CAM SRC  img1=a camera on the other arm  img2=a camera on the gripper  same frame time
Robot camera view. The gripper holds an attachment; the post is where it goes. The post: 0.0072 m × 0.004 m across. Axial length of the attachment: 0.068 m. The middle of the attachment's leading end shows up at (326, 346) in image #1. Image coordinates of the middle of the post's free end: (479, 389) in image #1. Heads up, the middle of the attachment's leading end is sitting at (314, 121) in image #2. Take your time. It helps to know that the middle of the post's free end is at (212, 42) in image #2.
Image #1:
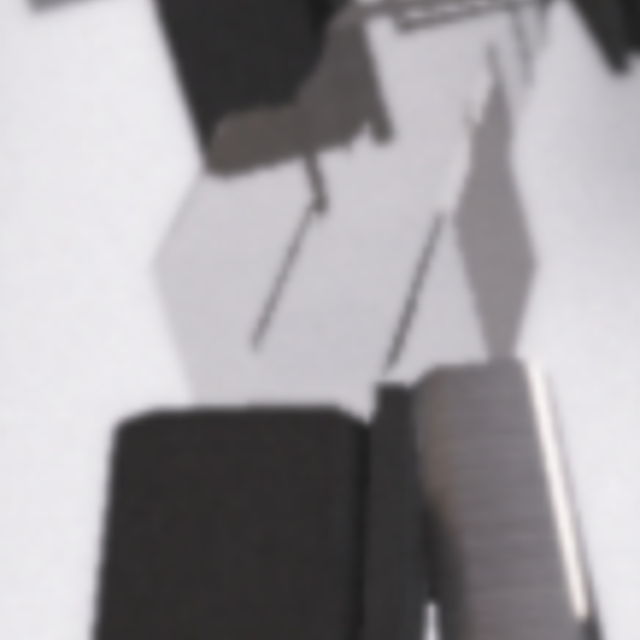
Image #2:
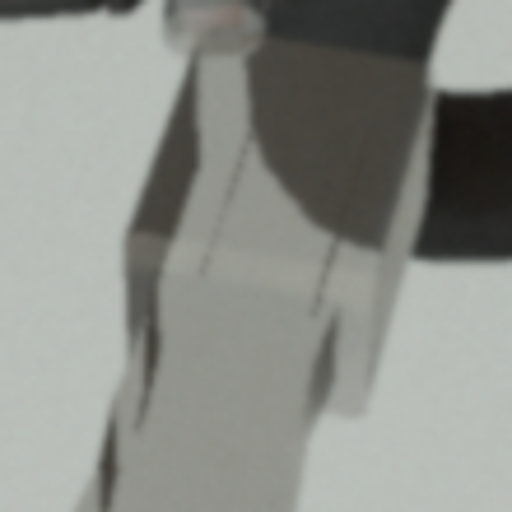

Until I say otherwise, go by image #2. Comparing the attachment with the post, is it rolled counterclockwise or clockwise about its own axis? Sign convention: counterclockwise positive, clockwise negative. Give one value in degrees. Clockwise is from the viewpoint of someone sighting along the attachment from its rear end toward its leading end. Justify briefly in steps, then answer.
Across its leading end, its midline runs from (199, 101) to (430, 140)
Matched to the post, that would run from (201, 116) to (430, 125)
So it's rolled about 9° clockwise
Answer: -9

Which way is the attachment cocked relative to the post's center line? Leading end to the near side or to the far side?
Near side

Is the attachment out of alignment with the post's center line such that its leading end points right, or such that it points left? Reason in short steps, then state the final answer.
Leading end at (314, 121)
30 mm back along its center line: (208, 447)
If it were straight, that would be at (297, 448)
The difference has a component of 89.3 px left
At about 16.34 px/mm, that's 89.3 / 16.34 = 5.5 mm
Its rear end leans asin(5.5 / 30) = 11° that way, so its leading end points right
Answer: Right
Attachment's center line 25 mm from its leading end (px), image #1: (394, 162)
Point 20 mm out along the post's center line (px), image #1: (454, 233)
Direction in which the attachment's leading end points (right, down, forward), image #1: [-0.03, 0.51, -0.86]
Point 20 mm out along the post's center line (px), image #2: (194, 242)
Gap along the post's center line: 8.3 mm
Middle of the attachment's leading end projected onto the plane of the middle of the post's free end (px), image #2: (318, 40)
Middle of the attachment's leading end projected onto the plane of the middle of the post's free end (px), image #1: (331, 416)

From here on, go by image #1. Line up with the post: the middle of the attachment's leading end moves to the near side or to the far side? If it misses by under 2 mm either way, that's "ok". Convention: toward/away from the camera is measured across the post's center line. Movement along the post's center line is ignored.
ok

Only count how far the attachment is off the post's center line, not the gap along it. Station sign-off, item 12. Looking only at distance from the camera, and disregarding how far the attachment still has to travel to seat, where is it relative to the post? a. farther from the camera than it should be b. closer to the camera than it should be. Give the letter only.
a
